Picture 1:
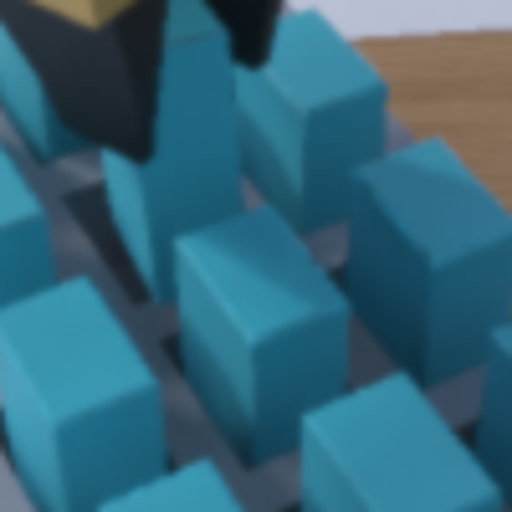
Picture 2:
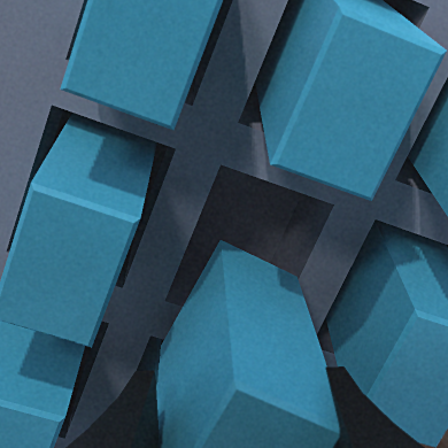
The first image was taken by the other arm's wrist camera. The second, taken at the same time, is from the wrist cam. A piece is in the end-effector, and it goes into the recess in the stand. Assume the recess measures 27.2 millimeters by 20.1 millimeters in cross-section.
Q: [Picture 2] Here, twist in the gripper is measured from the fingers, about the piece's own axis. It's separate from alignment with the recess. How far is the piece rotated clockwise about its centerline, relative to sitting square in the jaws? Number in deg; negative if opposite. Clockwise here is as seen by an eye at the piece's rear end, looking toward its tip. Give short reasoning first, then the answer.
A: Across its tip, its midline runs from (193, 293) to (262, 325)
Square in the fingers, that would run from (189, 311) to (267, 308)
So it's rolled about 29° clockwise
So: 29
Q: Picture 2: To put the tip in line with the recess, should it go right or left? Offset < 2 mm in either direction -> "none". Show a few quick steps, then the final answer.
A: Tip at (228, 309), recess at (247, 254)
Gap along the axis ≈ 3.0 mm
Pushed straight in, it lands at (228, 300)
Its miss has a component of 21.8 px left
Scale that way ≈ 5.83 px/mm
Offset = 21.8 / 5.83 = 3.7 mm
So: Right
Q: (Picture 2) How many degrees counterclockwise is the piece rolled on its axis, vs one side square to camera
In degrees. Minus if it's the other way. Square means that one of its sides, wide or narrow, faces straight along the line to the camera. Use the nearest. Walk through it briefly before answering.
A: Across its tip, its midline runs from (193, 293) to (262, 325)
Square to the camera, that would run from (189, 314) to (267, 305)
So it's rolled about 33° clockwise
So: -33
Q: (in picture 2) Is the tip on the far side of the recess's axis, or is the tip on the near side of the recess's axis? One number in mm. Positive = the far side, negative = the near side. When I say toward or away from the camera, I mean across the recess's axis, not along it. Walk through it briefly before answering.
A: Picture 2: tip at (228, 309), recess at (247, 254)
Picture 1: tip at (182, 251), recess at (153, 226)
Let g be the gap along the axis, d the offset away from picture 2's camera, and s the offset to the right in picture 2
s ≈ -3.7 mm
In picture 2 it looks 9.1 mm out along the axis: 0.48 g + 0.88 d + 0.03 s = 9.1
In picture 1 it looks -4.1 mm out along the axis: 0.71 g - 0.48 d + 0.52 s = -4.1
Solving: g = 2.9 mm, d = 8.9 mm
So: 8.9
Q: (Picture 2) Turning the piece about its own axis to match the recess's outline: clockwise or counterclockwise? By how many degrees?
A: Counterclockwise, 7 degrees
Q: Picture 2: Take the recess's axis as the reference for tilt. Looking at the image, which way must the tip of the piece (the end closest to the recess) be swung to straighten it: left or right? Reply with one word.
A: right
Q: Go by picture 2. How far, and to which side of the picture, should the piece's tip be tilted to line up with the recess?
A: 2° to the right
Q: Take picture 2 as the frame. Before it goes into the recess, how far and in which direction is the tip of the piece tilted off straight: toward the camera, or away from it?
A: 6° away from the camera
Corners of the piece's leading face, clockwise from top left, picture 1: (120, 226), (200, 201), (247, 279), (162, 306)
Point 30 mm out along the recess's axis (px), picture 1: (141, 78)
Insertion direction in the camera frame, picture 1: [0.02, 0.69, 0.73]
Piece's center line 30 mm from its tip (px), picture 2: (238, 412)
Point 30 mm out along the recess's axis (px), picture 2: (256, 363)
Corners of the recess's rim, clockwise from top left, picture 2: (220, 164), (334, 204), (271, 334), (164, 301)
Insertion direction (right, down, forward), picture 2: [-0.05, -0.39, 0.92]
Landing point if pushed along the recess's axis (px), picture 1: (183, 265)
